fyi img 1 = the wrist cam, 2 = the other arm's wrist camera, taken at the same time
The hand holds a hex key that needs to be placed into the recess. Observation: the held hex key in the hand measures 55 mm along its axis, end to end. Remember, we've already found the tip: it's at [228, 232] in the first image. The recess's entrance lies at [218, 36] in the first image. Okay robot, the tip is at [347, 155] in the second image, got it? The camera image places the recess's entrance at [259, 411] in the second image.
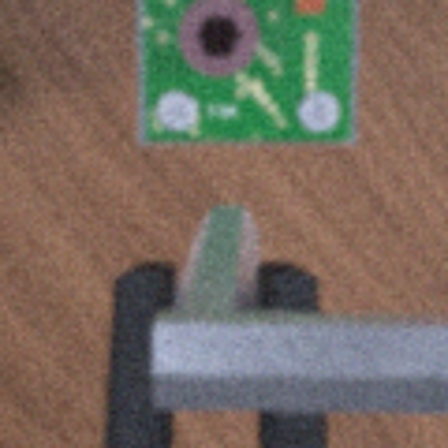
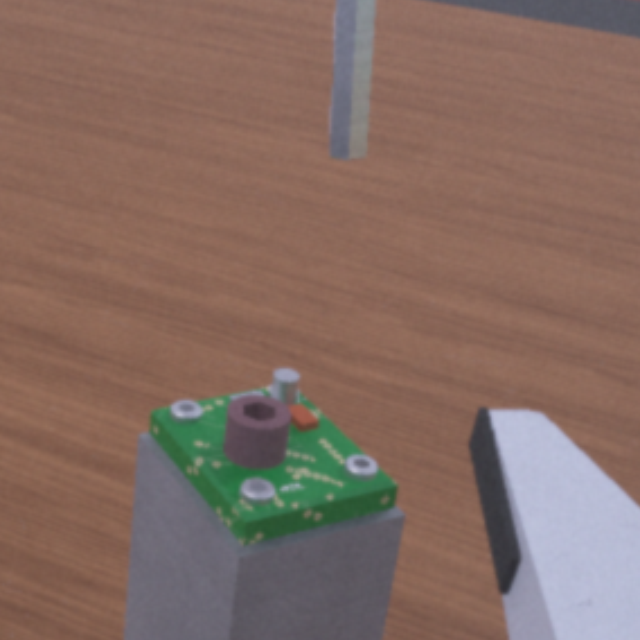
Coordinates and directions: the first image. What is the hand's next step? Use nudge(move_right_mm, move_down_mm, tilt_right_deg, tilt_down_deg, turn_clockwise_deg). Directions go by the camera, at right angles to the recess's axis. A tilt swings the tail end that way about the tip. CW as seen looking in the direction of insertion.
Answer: nudge(-1.6, -14.9, 2, 6, 0)
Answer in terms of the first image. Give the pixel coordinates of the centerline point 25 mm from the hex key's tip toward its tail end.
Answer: [220, 279]
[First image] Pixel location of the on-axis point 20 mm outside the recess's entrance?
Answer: [217, 54]
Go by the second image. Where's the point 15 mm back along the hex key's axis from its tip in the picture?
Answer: [351, 66]
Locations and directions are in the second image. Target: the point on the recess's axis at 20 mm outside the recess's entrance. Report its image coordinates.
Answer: [270, 321]
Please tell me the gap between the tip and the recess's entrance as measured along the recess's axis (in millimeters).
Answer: 58.7 mm
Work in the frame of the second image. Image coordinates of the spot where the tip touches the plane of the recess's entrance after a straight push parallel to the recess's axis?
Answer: [305, 449]
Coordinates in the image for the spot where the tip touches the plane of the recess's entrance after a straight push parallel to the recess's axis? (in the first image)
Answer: [229, 129]
